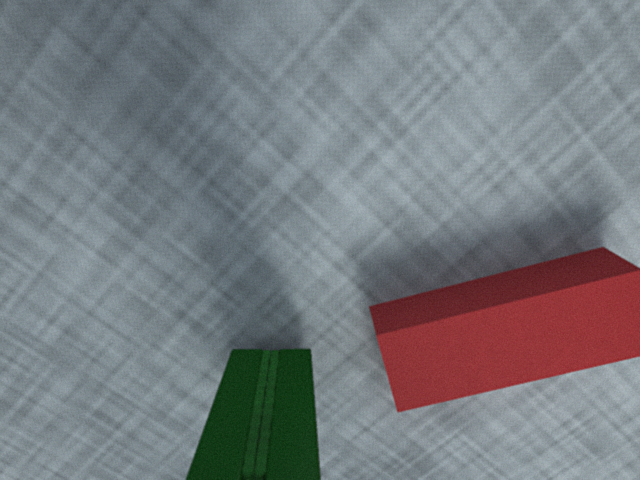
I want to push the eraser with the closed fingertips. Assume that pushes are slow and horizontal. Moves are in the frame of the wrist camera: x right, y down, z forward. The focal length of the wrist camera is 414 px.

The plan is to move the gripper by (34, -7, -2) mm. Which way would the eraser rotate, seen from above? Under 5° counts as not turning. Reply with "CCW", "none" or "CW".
none
